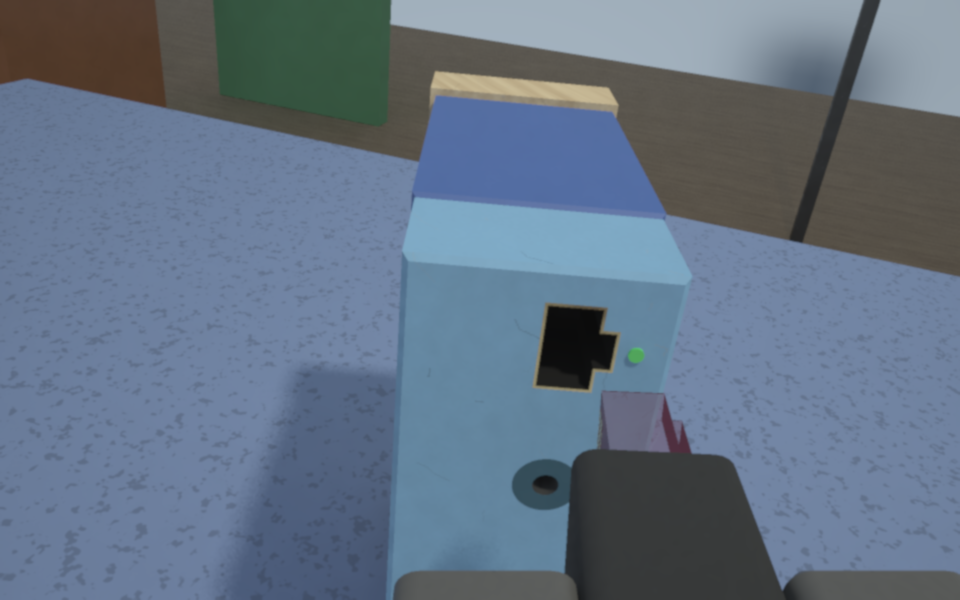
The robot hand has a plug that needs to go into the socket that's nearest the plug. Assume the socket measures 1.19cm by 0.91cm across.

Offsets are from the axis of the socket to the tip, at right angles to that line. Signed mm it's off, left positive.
-4.6 mm

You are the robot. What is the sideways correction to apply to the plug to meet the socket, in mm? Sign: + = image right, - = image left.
-4.6 mm

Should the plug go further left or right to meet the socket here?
left

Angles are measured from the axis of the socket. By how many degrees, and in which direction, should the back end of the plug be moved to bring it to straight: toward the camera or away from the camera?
5°, away from the camera

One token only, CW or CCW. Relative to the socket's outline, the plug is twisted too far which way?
CCW

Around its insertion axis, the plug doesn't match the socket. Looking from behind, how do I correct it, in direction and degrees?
Clockwise by 5°

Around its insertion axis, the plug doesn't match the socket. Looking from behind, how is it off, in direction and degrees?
Counter-clockwise by 5°

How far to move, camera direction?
2.9 mm toward the camera.

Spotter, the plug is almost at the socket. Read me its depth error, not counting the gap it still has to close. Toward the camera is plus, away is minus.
-2.9 mm

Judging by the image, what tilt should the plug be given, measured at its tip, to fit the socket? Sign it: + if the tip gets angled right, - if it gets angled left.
-2°
